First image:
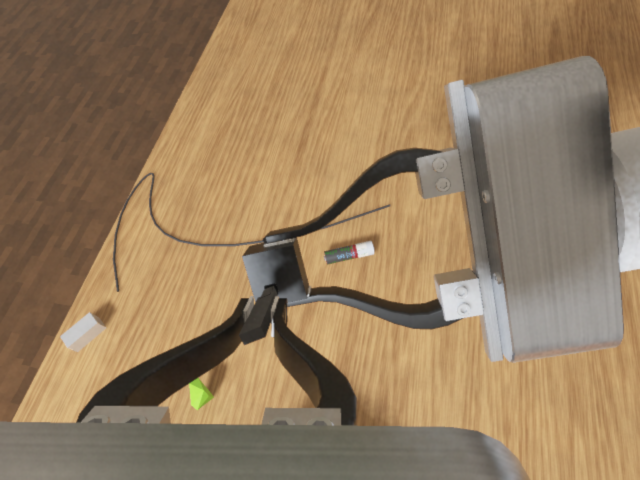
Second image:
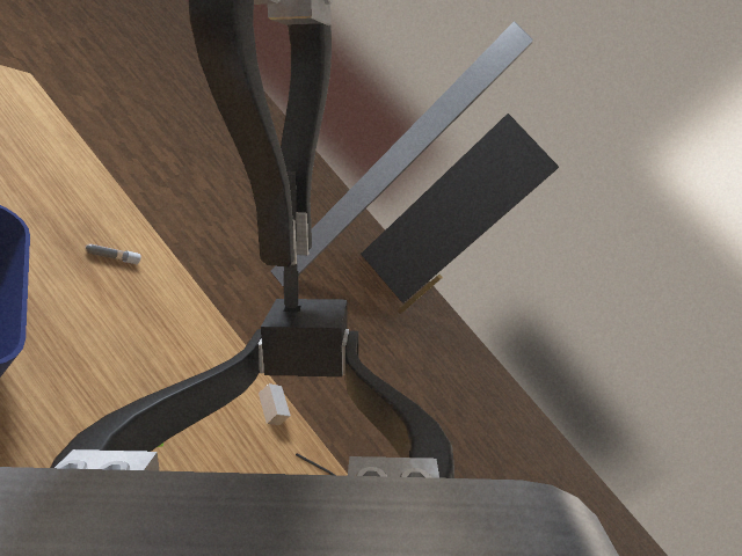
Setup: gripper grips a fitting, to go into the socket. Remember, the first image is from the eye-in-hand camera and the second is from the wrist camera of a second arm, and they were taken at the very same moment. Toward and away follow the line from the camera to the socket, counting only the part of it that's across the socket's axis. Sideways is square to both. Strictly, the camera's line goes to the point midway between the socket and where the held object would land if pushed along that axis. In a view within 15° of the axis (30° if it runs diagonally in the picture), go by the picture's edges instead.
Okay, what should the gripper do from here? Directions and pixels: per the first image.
Roll the fitting 10 degrees clockwise, as seen from its rear end. Then slide it straight in.
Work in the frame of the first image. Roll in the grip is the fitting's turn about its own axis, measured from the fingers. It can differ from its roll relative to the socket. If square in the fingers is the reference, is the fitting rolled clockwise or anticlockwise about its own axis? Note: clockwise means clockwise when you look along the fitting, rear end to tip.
anticlockwise
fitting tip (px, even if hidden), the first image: [271, 291]
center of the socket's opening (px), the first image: [271, 290]
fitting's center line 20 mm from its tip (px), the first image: [264, 308]
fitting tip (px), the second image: [291, 306]
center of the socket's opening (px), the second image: [292, 308]
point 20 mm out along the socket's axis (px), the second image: [289, 251]
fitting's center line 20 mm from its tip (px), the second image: [290, 249]
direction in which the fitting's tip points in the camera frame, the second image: [-0.04, 0.94, 0.34]
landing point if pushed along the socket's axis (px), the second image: [291, 308]
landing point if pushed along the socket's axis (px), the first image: [271, 290]
